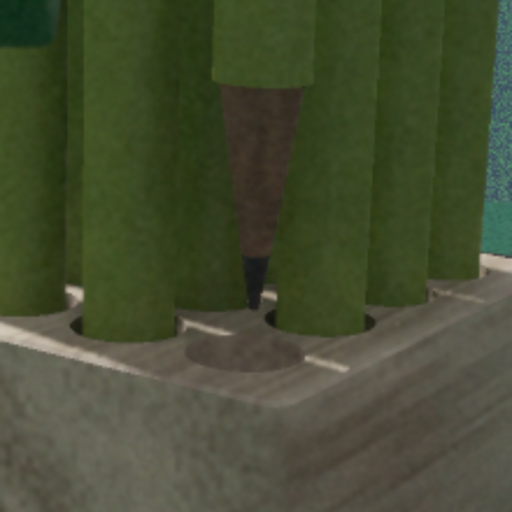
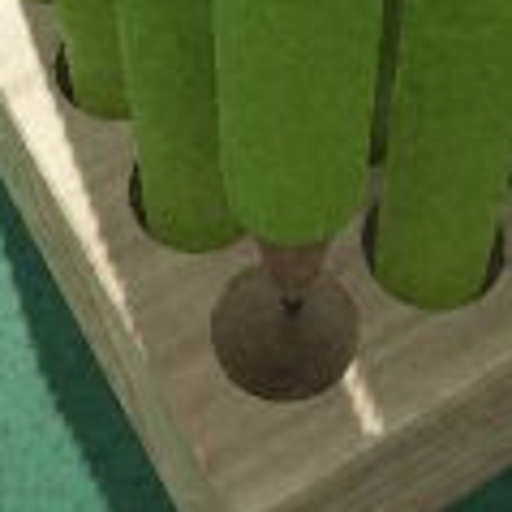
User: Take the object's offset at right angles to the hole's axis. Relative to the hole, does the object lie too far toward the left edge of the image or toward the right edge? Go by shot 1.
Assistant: It lies too far toward the right edge.
